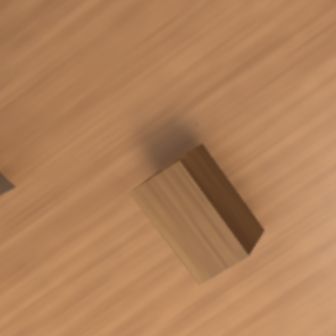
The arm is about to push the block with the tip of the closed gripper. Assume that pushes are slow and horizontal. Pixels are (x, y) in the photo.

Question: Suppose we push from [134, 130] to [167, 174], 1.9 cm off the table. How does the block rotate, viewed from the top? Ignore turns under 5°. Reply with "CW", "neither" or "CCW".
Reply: neither

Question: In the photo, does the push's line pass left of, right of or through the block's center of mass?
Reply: Through it

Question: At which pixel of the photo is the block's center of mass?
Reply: [200, 212]

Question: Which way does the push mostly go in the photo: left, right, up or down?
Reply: down
